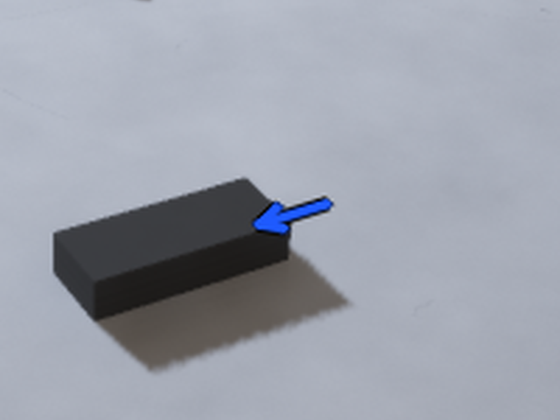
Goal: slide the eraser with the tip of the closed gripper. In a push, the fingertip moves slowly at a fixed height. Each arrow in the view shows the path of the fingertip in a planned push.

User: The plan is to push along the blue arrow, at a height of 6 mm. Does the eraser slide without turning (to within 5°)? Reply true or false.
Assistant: true
